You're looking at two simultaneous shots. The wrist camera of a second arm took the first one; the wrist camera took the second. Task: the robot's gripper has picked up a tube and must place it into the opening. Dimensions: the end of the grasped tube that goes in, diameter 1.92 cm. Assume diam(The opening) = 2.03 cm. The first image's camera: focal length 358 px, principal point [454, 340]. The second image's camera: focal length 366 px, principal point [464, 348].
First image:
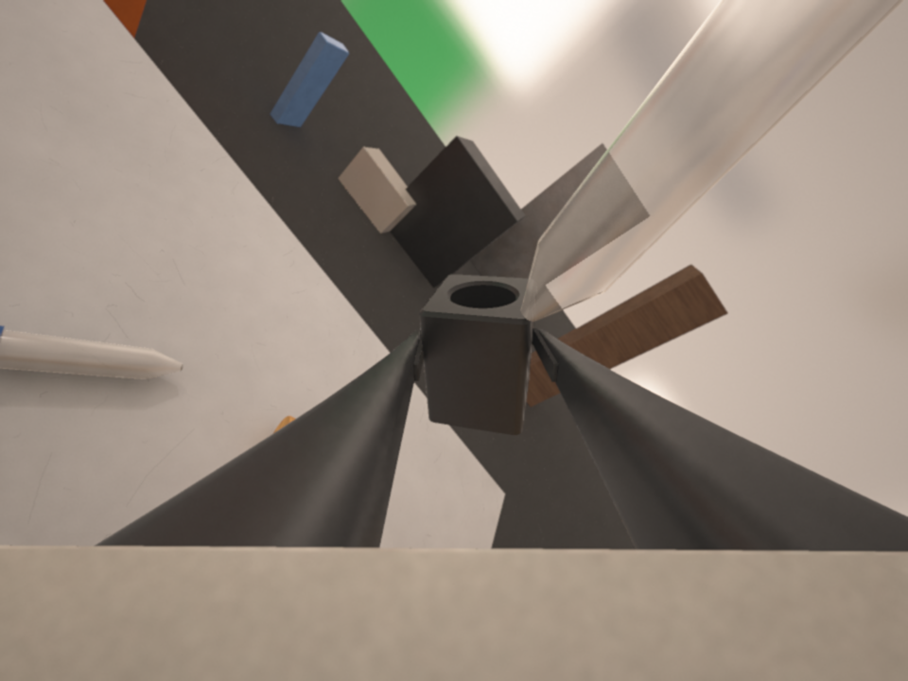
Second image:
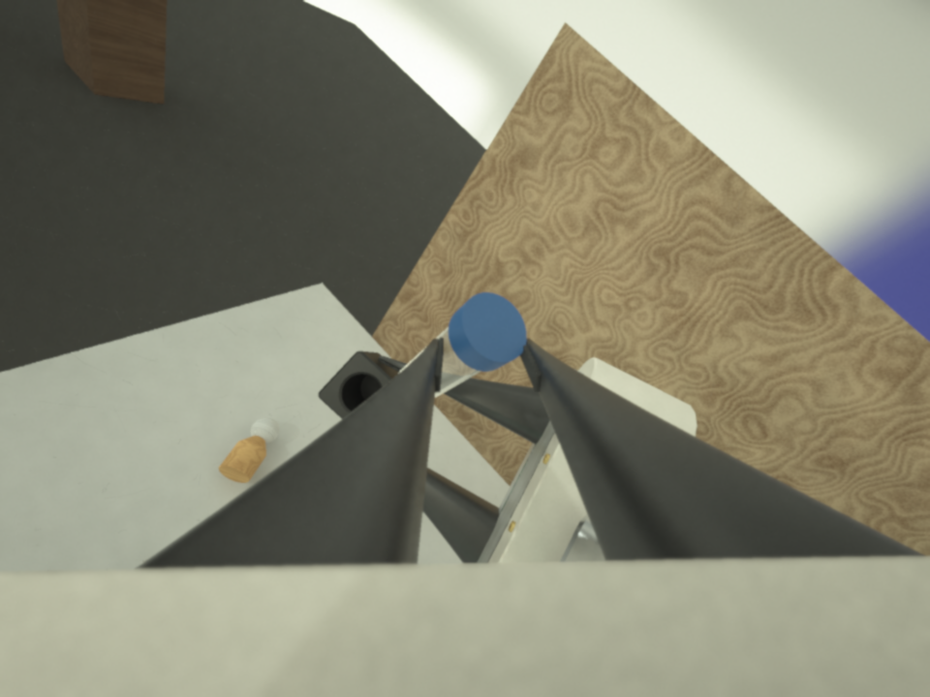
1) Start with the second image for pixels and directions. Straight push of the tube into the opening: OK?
Not yet. Swing the tube's back end 26° left and 18° down in the image, pivoting on its tip. Move the tube 2.1 cm left and 0.1 cm down in the image. Then push it straight in.
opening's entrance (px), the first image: [482, 293]
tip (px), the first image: [528, 314]
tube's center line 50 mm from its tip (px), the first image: [700, 119]
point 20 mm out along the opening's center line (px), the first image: [483, 226]
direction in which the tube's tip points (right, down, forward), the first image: [-0.46, 0.62, 0.64]
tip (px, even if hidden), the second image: [404, 393]
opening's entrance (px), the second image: [361, 394]
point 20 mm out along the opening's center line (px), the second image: [349, 398]
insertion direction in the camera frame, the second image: [-0.02, 0.03, 1.00]
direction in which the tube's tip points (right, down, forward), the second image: [-0.46, 0.34, 0.82]
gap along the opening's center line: 0.1 cm
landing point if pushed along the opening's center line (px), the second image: [404, 393]
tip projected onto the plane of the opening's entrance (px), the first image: [528, 319]
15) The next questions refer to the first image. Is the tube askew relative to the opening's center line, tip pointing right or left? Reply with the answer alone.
left
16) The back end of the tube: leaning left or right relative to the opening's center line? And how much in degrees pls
right, 31°
